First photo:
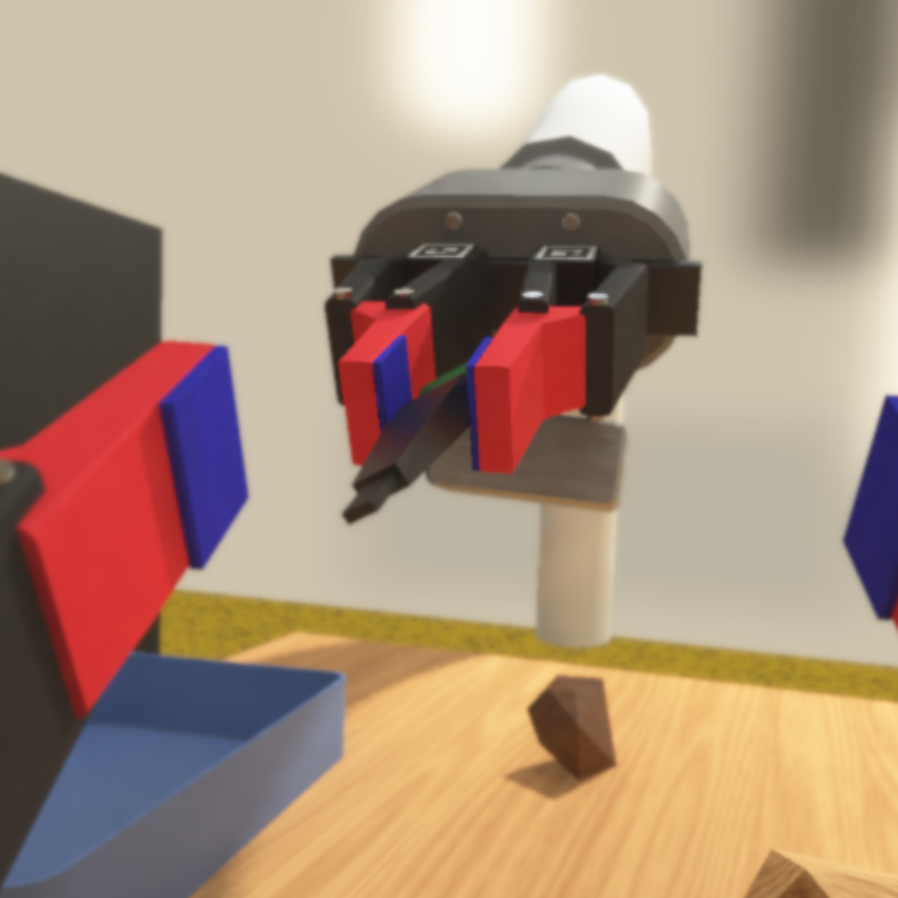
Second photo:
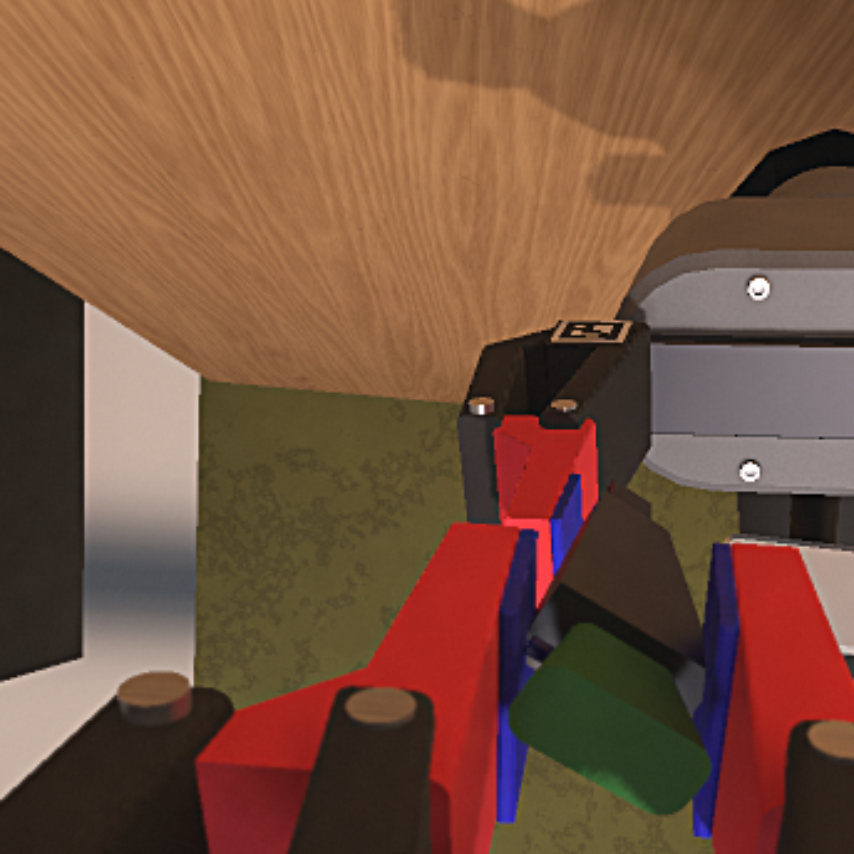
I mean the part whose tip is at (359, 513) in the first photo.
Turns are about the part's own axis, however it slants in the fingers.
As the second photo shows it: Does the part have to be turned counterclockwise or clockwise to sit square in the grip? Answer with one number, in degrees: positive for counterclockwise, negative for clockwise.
29.1

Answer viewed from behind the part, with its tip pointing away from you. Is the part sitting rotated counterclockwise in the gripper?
No
